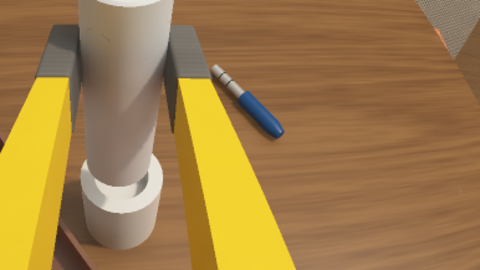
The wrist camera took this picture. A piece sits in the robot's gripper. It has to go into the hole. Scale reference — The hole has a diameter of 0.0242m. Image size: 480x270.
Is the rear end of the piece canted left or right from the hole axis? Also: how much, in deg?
right, 1 degree
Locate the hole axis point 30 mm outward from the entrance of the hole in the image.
(122, 138)
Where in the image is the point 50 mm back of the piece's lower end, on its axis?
(122, 66)
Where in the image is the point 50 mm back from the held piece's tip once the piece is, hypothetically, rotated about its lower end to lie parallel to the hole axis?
(119, 66)
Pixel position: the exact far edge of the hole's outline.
(121, 153)
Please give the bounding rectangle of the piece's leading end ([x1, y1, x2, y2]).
[86, 132, 150, 186]
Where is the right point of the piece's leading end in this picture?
(150, 159)
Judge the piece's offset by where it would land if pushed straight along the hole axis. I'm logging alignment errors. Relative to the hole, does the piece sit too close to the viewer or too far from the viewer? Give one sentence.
It sits too close to the viewer.
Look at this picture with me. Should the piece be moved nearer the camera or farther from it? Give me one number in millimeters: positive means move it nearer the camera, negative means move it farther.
-11.6 mm
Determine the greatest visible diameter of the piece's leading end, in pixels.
64 px
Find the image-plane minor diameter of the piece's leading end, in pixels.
54 px
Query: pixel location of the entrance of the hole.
(121, 175)
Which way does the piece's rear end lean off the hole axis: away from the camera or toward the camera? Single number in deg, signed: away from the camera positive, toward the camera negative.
0
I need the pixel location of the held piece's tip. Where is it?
(118, 158)
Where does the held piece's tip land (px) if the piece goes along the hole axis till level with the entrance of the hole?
(118, 198)
